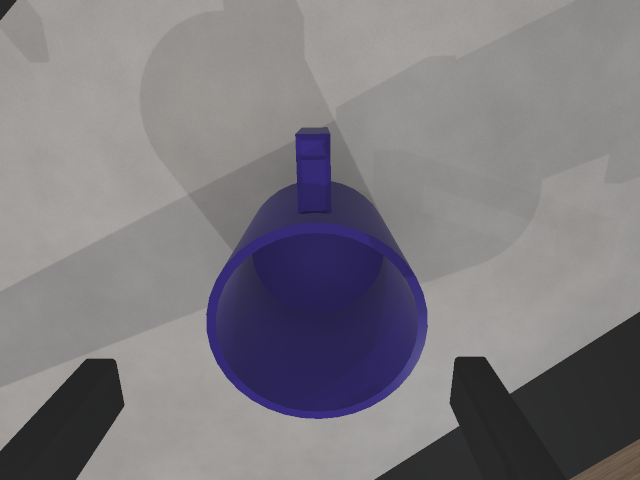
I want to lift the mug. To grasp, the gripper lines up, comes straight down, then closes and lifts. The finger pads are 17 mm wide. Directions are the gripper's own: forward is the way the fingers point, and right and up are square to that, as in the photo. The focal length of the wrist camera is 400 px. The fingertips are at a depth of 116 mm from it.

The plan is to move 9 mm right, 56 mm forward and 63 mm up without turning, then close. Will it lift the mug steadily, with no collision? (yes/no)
yes

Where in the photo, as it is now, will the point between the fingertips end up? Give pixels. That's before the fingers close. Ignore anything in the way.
(317, 140)

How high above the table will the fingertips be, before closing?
58 mm

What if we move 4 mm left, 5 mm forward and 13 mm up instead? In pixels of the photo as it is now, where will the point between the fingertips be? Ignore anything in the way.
(272, 332)

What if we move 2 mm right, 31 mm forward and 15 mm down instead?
(299, 361)

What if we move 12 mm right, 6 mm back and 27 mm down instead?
(329, 468)

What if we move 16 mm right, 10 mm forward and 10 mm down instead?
(340, 387)

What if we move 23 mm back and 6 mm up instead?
(277, 422)

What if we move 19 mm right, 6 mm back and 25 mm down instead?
(353, 464)

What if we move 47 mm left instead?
(125, 381)

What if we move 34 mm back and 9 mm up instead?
(272, 447)
